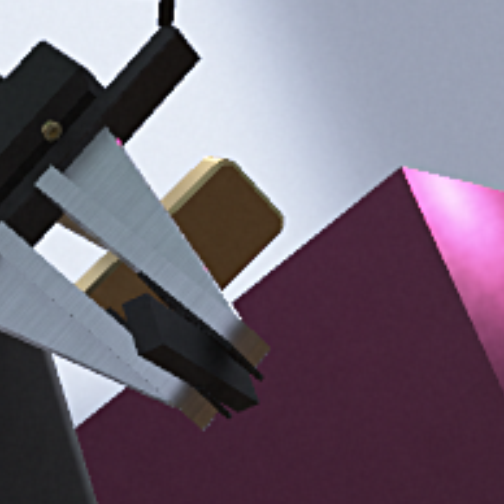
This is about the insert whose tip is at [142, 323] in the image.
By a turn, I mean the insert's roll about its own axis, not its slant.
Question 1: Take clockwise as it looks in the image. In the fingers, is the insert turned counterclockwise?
no
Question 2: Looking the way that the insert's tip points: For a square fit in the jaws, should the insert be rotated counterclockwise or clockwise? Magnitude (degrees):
clockwise, 29°
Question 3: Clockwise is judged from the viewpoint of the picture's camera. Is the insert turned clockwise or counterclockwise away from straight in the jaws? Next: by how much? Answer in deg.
clockwise, 29°
